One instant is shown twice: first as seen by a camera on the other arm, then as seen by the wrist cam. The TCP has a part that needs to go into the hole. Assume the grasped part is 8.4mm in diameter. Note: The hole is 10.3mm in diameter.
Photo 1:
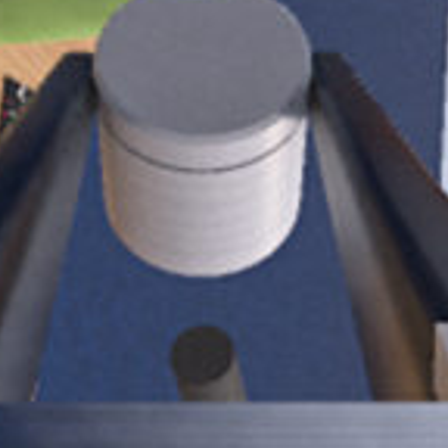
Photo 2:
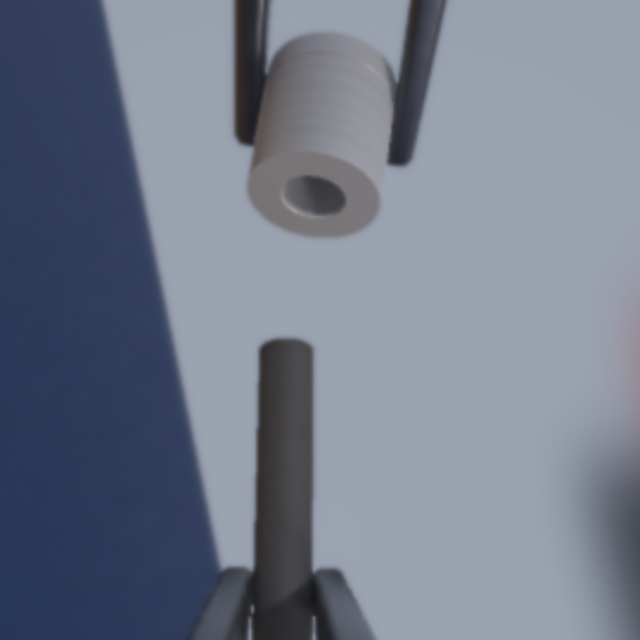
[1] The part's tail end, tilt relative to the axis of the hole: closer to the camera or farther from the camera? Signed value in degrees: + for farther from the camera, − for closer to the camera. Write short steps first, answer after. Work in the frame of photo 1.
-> Leading end at (202, 354)
10 mm back along its center line: (211, 389)
If it were straight, that would be at (202, 391)
The difference has a component of 1.1 px farther from the camera
At about 6.93 px/mm, that's 1.1 / 6.93 = 0.2 mm
Its tail end leans asin(0.2 / 10) = 1° that way, so its leading end points closer to the camera
So: 1
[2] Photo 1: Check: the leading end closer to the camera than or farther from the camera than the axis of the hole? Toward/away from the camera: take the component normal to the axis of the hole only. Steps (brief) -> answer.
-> Photo 1: leading end at (202, 354), hole at (202, 191)
Photo 2: leading end at (286, 350), hole at (313, 197)
Let g be the gap along the axis, d the offset away from photo 1's camera, and s the offset to the right in photo 1
s ≈ 0.0 mm
In photo 1 it looks 20.7 mm out along the axis: 0.57 g - 0.82 d = 20.7
In photo 2 it looks 22.2 mm out along the axis: 0.8 g + 0.59 d - 0.04 s = 22.2
Solving: g = 30.7 mm, d = -3.9 mm
So: closer
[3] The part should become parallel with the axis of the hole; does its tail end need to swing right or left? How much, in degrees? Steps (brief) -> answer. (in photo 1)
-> Leading end at (202, 354)
10 mm back along its center line: (211, 389)
If it were straight, that would be at (202, 391)
The difference has a component of 9.7 px right
At about 7.47 px/mm, that's 9.7 / 7.47 = 1.3 mm
Its tail end leans asin(1.3 / 10) = 7° that way, so its leading end points left
So: 7 degrees left
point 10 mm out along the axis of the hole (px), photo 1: (202, 240)
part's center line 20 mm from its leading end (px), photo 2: (284, 475)
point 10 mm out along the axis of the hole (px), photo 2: (304, 249)
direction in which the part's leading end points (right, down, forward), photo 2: [0.01, -0.96, 0.29]
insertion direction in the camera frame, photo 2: [0.14, -0.94, 0.31]
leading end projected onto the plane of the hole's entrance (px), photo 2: (314, 182)
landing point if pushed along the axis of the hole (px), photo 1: (202, 220)
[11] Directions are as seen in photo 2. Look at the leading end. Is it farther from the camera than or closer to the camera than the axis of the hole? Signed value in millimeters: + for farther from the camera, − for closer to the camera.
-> -3.9
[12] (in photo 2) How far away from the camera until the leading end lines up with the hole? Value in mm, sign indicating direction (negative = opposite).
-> 3.9
